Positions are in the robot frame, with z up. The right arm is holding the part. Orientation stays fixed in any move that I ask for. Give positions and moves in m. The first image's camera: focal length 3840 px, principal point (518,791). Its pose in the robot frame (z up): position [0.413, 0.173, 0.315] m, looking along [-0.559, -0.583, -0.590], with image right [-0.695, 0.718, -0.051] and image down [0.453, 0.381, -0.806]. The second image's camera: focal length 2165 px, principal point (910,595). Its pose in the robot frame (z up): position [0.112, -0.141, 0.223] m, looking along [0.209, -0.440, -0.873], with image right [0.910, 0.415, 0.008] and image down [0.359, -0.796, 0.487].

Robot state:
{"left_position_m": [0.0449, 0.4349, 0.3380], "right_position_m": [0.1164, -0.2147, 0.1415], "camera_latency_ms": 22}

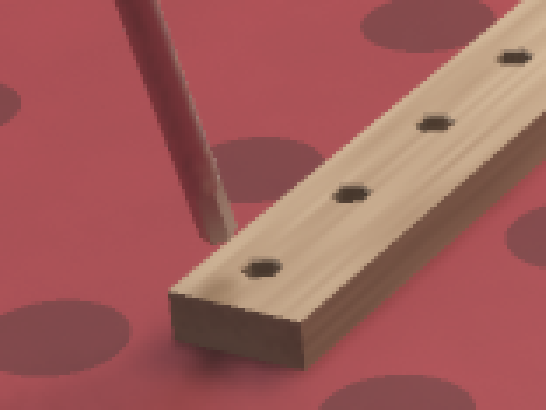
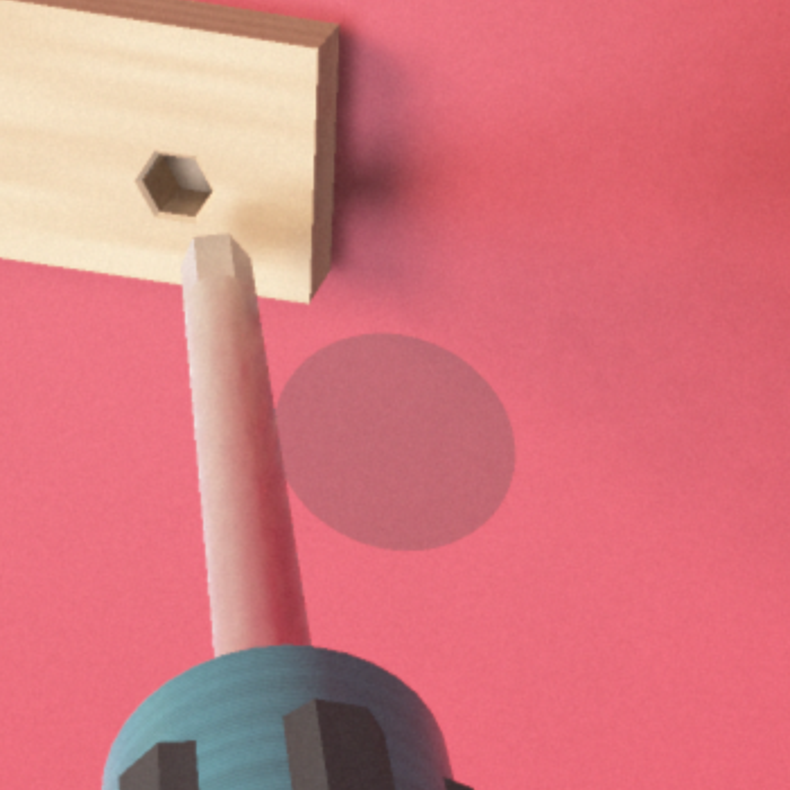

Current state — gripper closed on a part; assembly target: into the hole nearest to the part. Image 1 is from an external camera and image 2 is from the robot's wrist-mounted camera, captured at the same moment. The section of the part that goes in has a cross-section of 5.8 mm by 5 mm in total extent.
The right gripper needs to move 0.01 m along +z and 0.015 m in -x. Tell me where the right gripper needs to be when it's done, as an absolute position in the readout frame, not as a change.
[0.1014, -0.2147, 0.1515]
